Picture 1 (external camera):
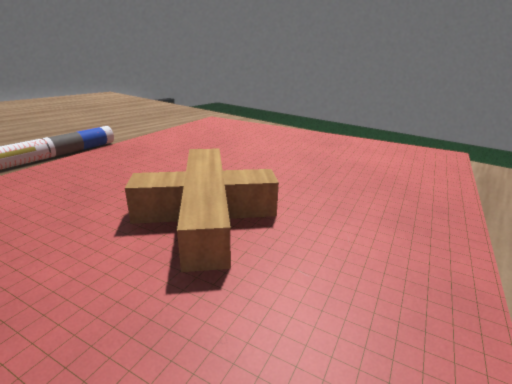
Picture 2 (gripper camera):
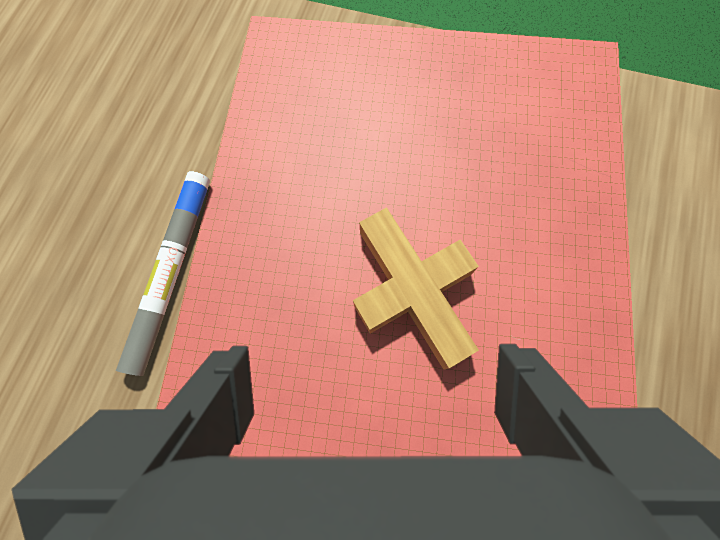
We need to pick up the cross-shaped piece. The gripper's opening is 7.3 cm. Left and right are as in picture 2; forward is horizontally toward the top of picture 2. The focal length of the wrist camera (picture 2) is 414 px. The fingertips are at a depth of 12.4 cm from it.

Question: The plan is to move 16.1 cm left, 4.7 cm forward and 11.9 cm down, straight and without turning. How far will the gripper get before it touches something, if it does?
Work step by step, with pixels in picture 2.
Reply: Path of the gripper's tip: [373, 379] to [111, 304]
Height above the table: 14.5 cm to 2.6 cm
Nothing is in the way.
Answer: All the way

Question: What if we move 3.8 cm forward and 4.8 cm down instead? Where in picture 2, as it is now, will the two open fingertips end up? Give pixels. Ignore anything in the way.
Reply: [288, 293] and [456, 291]

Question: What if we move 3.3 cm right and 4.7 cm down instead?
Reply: [364, 382] and [544, 381]
